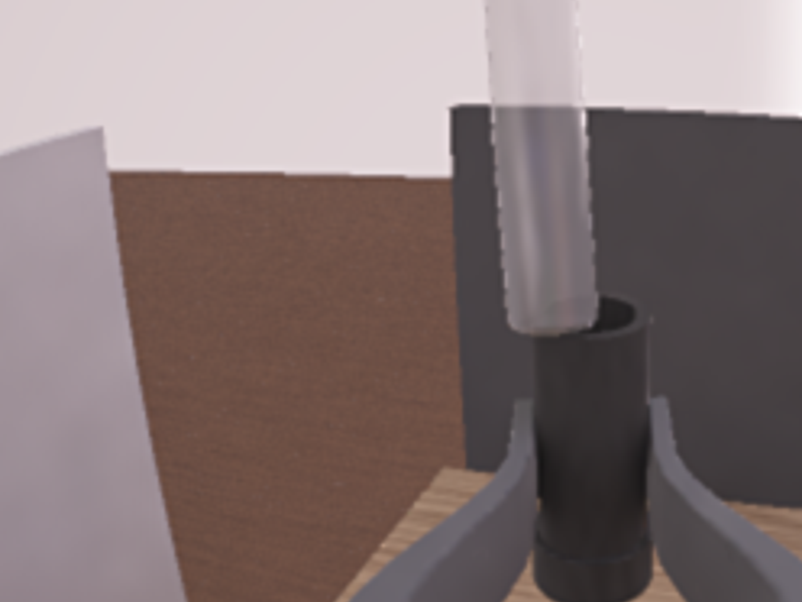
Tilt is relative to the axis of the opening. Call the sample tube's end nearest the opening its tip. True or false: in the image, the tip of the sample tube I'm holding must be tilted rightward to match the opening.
False
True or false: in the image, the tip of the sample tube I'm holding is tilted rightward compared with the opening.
True
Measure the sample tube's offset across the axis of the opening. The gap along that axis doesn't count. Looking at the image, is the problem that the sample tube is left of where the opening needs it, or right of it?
It's left of it.
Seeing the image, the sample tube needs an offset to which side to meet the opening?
The right
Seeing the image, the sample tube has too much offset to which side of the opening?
The left
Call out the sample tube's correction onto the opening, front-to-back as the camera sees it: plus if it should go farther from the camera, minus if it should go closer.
+6.1 mm
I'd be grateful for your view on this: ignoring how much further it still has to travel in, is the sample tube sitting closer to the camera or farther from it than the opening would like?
closer
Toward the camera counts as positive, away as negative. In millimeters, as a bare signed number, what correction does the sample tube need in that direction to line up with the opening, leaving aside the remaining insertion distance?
-6.1
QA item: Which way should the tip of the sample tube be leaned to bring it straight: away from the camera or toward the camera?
The tip should be leaned 9° away from the camera.
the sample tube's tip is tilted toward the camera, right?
yes
